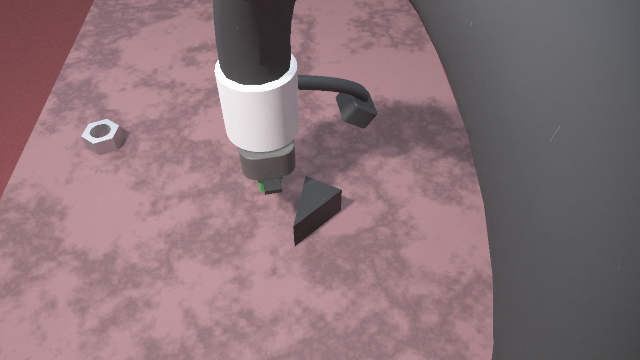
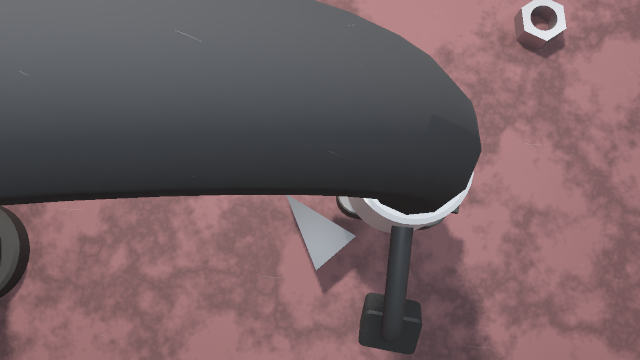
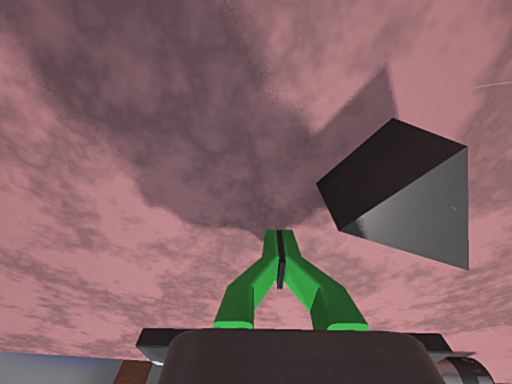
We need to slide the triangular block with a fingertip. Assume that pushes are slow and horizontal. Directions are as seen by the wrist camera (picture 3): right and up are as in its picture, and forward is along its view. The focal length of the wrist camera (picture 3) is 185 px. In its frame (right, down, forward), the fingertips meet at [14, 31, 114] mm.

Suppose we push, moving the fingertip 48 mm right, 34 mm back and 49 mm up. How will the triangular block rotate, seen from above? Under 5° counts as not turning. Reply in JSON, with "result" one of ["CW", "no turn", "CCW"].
{"result": "CW"}

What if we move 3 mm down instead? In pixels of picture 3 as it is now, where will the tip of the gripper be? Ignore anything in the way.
[277, 248]
